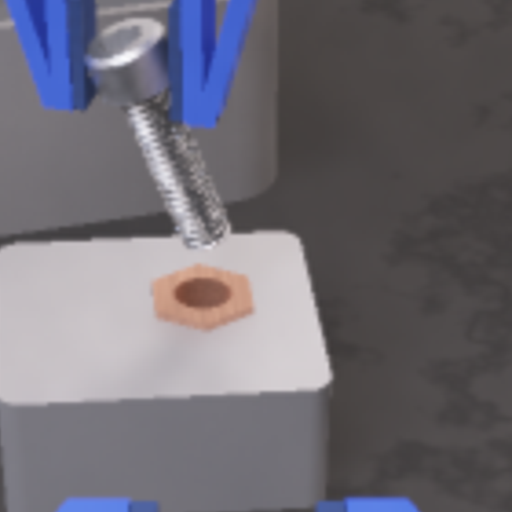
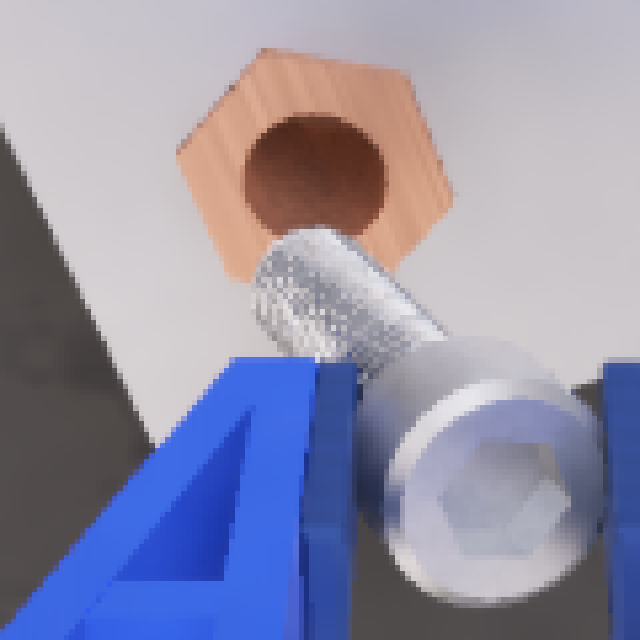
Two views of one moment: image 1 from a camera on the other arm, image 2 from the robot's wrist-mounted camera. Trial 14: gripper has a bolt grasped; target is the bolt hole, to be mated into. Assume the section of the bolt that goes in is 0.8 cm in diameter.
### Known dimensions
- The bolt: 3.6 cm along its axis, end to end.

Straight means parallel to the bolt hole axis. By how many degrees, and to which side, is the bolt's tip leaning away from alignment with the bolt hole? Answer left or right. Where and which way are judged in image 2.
18 degrees, left
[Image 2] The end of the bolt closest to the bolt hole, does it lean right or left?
It leans left.
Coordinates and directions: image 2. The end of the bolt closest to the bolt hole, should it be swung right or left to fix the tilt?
It should be swung right.
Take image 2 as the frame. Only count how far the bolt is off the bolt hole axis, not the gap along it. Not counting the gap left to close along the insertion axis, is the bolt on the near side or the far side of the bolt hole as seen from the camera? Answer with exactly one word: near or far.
far
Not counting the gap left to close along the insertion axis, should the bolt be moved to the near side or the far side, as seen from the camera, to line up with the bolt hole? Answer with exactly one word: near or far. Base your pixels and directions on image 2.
near
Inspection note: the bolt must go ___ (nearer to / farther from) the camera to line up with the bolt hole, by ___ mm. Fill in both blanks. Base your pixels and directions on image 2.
Nearer to, 3.4 mm
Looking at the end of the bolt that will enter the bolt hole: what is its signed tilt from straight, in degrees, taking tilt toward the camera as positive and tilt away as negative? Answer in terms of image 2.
-10°
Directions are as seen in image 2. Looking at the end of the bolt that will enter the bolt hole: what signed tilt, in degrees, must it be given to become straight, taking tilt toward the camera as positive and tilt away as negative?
10°
